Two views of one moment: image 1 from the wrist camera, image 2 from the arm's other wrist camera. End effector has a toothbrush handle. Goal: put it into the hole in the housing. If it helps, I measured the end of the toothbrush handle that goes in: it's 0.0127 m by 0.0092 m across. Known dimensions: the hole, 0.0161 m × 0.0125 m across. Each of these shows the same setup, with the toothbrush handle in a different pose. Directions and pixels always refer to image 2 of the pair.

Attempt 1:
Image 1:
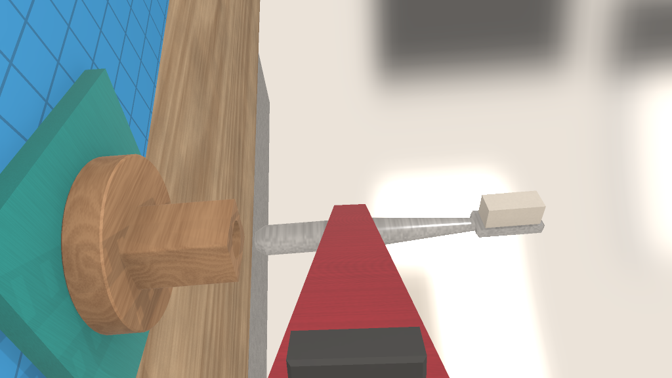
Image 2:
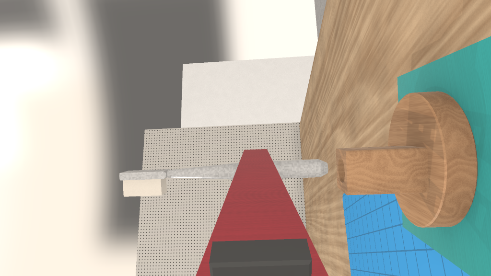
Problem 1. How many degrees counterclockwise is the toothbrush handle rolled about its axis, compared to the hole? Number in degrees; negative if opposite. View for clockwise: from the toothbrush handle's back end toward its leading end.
0
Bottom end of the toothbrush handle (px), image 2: (326, 167)
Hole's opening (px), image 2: (341, 170)
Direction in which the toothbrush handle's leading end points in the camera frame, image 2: [1.00, -0.04, -0.08]

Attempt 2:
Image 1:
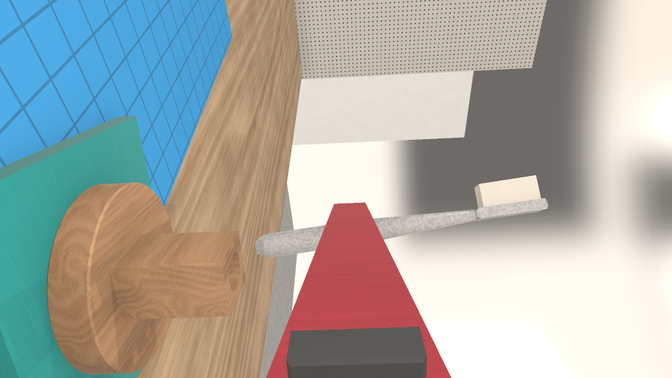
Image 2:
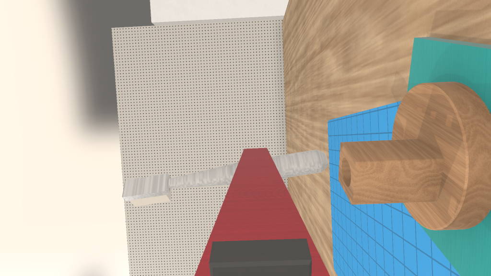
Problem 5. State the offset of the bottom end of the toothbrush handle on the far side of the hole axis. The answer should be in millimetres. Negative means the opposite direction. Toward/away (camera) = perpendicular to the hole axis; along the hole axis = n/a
15.2
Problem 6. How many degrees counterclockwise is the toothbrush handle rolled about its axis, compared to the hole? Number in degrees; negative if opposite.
-30
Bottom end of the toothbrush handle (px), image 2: (326, 159)
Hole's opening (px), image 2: (346, 171)
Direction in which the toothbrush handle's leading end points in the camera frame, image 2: [0.99, -0.16, -0.07]

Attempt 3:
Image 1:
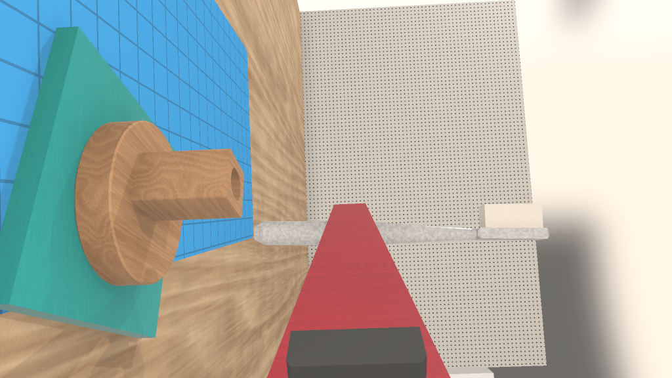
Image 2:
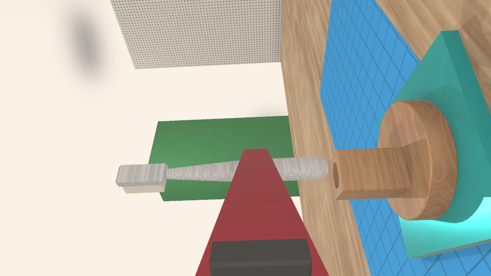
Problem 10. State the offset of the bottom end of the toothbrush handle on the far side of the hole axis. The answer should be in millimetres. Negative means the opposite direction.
-22.8
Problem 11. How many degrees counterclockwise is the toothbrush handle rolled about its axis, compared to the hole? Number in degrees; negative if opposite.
13
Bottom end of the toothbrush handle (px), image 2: (326, 167)
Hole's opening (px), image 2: (335, 175)
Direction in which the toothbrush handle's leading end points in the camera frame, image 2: [1.00, -0.04, 0.02]
